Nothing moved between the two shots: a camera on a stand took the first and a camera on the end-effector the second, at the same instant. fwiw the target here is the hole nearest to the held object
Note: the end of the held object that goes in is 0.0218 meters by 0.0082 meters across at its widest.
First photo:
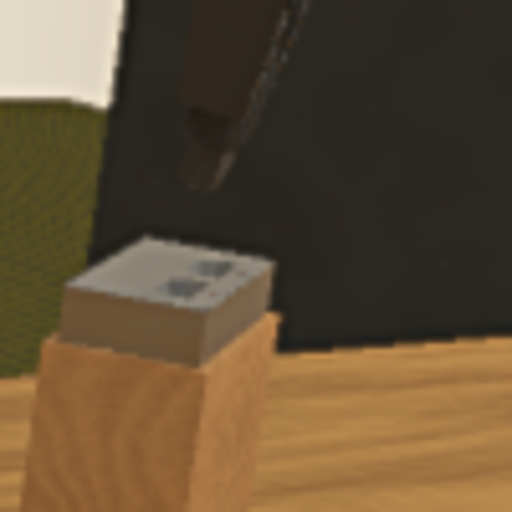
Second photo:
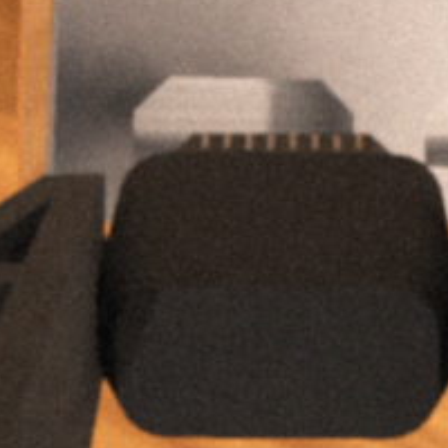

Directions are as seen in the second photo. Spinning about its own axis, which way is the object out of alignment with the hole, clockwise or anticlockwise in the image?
It's out anticlockwise.

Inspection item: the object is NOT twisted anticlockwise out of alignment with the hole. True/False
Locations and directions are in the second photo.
False

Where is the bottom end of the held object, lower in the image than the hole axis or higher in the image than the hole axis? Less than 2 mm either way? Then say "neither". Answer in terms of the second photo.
neither

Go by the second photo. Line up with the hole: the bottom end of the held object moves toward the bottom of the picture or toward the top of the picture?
Up

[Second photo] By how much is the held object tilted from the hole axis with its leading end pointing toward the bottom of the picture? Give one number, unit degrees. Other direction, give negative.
-11.6

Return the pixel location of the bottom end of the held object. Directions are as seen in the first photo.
(202, 175)

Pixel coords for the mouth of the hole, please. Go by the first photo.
(181, 287)

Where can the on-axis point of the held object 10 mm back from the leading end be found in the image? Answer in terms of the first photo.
(216, 134)

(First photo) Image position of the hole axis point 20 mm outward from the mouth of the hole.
(194, 199)

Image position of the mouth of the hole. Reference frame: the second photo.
(244, 121)

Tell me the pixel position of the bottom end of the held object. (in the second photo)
(282, 176)

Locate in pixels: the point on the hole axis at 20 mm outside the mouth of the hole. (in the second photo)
(273, 155)

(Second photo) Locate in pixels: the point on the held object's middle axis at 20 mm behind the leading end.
(279, 277)

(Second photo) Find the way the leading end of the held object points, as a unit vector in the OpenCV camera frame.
[0.01, -0.20, 0.98]

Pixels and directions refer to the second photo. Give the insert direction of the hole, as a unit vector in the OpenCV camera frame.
[-0.15, 0.00, 0.99]

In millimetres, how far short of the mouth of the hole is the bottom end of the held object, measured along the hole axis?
25.7 mm

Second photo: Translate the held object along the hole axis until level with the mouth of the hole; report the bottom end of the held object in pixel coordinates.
(244, 130)

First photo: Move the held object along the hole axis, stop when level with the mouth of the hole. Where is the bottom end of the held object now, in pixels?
(185, 288)
